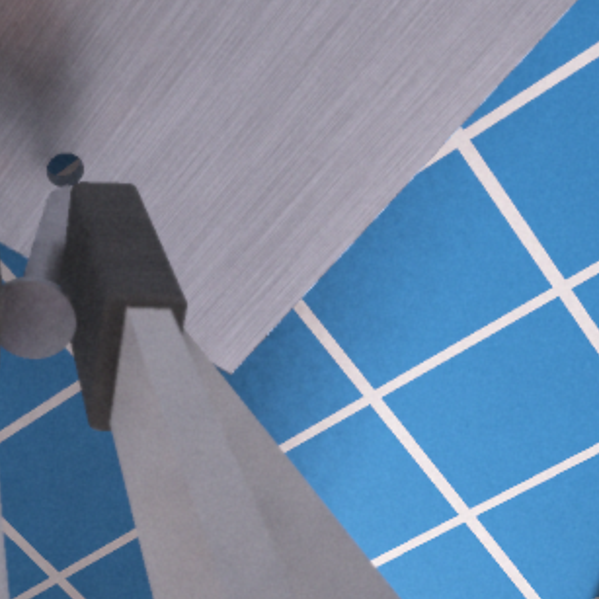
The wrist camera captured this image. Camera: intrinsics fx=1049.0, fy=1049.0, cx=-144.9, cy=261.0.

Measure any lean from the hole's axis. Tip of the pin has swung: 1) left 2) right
2
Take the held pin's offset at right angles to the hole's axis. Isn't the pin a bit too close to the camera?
No
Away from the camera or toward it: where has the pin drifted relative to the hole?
Away from it
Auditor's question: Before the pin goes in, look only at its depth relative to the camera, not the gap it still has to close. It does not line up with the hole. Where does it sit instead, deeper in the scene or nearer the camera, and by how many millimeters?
Deeper in the scene, 1 mm
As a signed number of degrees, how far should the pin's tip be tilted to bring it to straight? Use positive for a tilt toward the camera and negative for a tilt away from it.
+5°
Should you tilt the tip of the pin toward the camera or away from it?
toward
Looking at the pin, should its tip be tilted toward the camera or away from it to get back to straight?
toward
